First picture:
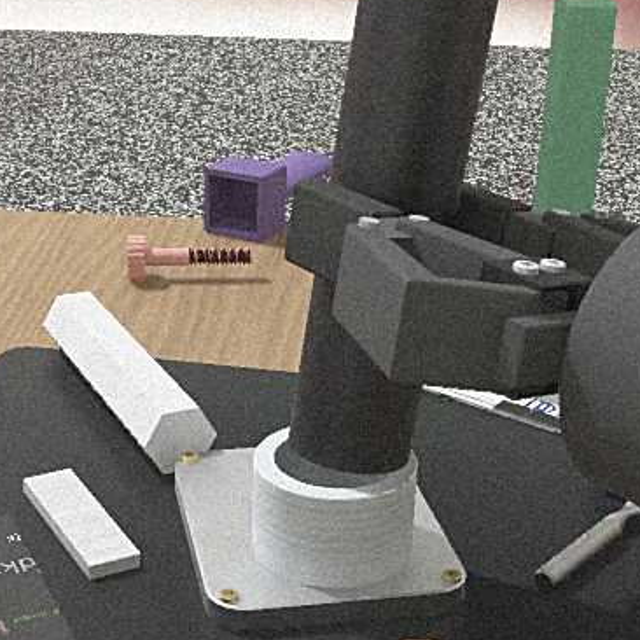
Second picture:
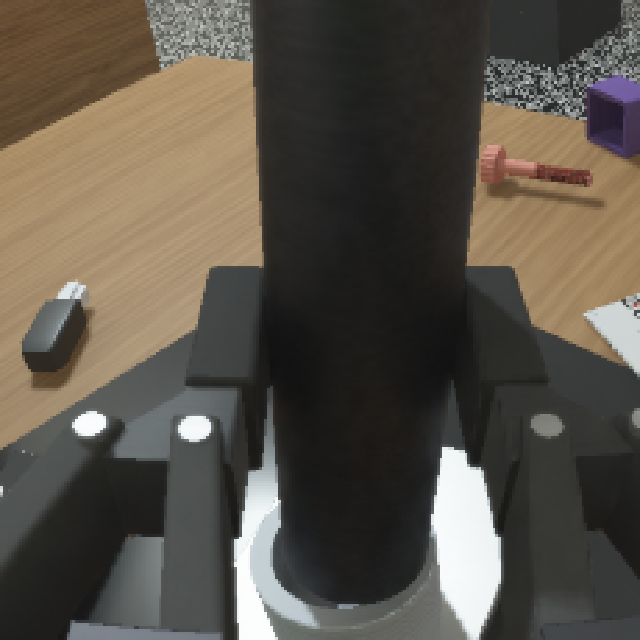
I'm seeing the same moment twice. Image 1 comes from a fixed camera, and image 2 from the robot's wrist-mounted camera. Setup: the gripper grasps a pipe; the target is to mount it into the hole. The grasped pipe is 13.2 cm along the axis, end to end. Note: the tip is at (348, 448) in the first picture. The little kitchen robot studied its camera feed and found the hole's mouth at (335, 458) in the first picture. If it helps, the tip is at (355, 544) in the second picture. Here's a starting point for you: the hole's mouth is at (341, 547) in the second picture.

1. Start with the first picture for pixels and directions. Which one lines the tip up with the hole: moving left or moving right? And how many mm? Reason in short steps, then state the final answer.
Tip at (348, 448), hole at (335, 458)
Gap along the axis ≈ 2.6 mm
Pushed straight in, it lands at (347, 456)
Its miss has a component of 12.2 px right
Scale that way ≈ 3.61 px/mm
Offset = 12.2 / 3.61 = 3.4 mm
Answer: 3.4 mm left
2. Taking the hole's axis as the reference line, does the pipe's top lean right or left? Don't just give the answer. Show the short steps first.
Tip at (348, 448)
50 mm back along its center line: (378, 275)
If it were straight, that would be at (356, 278)
The difference has a component of 22.4 px right
At about 3.82 px/mm, that's 22.4 / 3.82 = 5.9 mm
Its top leans asin(5.9 / 50) = 7° that way, so its tip points left
Answer: right
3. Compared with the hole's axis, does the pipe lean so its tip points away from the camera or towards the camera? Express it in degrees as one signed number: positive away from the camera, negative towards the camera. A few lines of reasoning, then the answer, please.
Tip at (348, 448)
50 mm back along its center line: (378, 275)
If it were straight, that would be at (356, 278)
The difference has a component of 5.7 px away from the camera
At about 1.34 px/mm, that's 5.7 / 1.34 = 4.3 mm
Its top leans asin(4.3 / 50) = 5° that way, so its tip points towards the camera
Answer: -5
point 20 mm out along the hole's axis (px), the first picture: (338, 392)
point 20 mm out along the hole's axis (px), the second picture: (329, 496)
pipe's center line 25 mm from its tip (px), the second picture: (357, 476)
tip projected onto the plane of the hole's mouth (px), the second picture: (356, 550)
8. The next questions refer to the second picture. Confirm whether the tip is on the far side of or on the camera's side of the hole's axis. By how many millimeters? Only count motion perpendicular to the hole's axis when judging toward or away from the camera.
1.6 mm to the camera's side
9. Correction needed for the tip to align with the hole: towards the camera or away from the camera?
away
